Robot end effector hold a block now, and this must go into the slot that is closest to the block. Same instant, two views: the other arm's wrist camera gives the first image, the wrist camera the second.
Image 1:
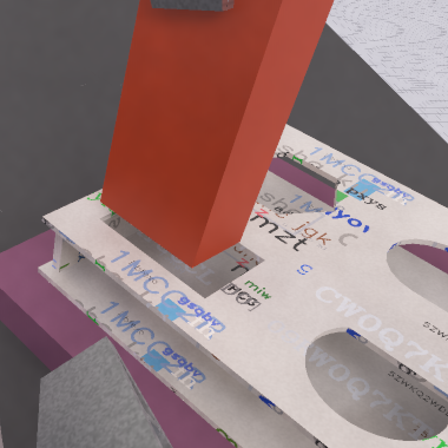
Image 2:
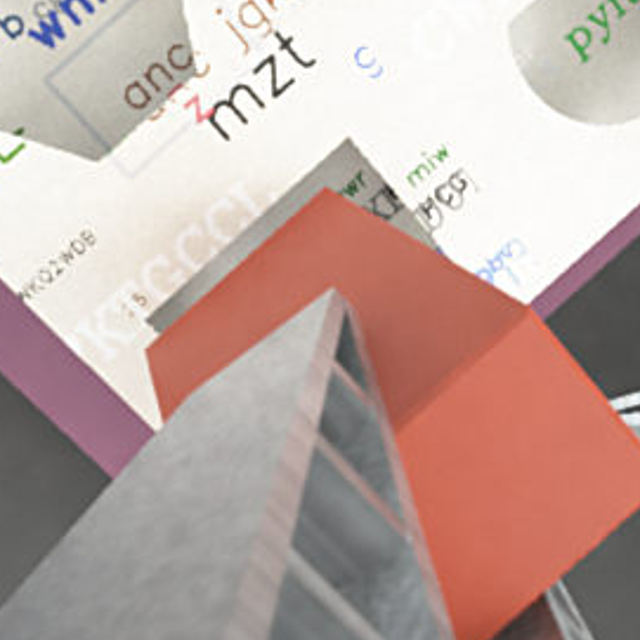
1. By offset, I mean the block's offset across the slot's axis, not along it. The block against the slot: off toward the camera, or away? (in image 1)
away
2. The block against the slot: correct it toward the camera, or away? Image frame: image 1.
toward the camera
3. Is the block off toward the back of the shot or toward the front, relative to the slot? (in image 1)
Toward the back
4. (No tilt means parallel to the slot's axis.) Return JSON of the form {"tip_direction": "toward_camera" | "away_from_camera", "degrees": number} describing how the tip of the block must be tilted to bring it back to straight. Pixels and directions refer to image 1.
{"tip_direction": "away_from_camera", "degrees": 2.6}
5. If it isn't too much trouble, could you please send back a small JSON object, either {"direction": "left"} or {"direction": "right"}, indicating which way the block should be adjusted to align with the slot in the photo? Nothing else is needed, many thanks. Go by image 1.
{"direction": "right"}
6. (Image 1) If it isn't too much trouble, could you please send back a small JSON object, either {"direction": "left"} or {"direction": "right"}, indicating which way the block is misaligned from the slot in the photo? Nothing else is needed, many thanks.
{"direction": "left"}
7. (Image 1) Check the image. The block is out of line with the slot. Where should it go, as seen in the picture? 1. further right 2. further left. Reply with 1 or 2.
1
